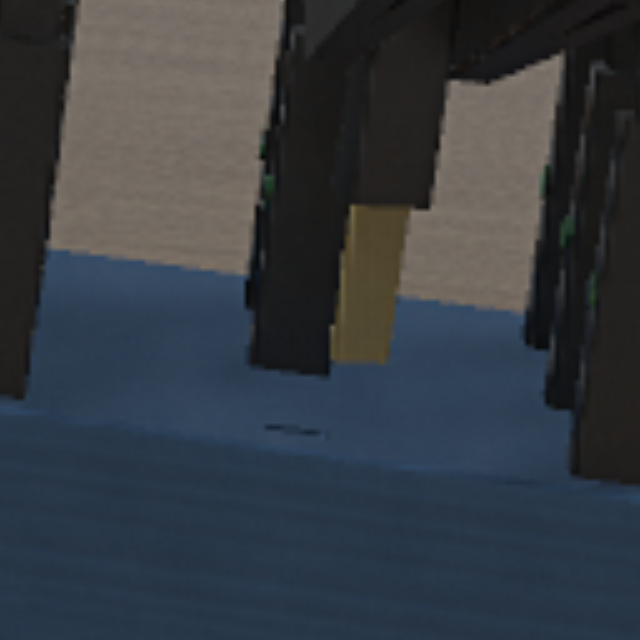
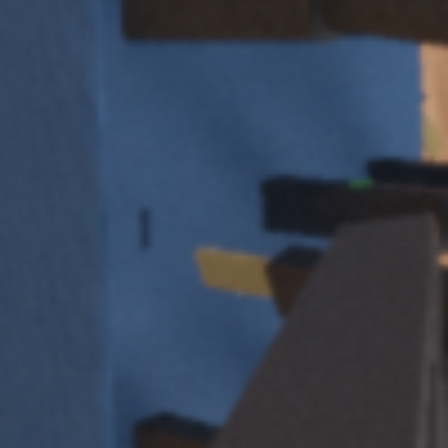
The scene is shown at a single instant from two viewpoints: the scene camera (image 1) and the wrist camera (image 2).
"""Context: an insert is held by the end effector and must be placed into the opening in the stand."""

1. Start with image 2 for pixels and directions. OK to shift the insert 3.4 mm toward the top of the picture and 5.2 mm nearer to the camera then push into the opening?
No. Roll the insert 20° clockwise, as seen from its rear end. Then make that move, and slide it straight in.
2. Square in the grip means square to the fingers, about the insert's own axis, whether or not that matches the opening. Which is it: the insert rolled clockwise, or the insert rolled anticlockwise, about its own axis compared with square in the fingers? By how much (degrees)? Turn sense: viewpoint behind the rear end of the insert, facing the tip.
Can't tell exactly from this view: somewhere between 10° clockwise and 21° anticlockwise. A closer look or another angle would help.
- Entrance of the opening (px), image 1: [295, 430]
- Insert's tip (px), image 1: [358, 360]
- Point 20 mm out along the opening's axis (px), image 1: [326, 203]
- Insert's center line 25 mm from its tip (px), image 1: [398, 78]
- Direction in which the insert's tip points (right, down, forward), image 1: [-0.11, 0.98, 0.16]
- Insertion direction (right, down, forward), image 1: [-0.11, 0.98, 0.15]
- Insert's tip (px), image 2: [203, 267]
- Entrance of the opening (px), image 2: [145, 229]
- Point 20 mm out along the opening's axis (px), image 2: [260, 245]
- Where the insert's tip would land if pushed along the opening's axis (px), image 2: [171, 261]
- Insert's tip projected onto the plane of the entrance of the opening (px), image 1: [349, 426]
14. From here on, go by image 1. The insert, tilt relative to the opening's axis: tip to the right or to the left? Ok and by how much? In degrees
0°
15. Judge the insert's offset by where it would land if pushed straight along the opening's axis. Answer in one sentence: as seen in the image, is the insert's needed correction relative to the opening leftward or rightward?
Its needed correction is leftward.
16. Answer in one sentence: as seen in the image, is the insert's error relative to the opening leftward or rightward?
Its error is rightward.
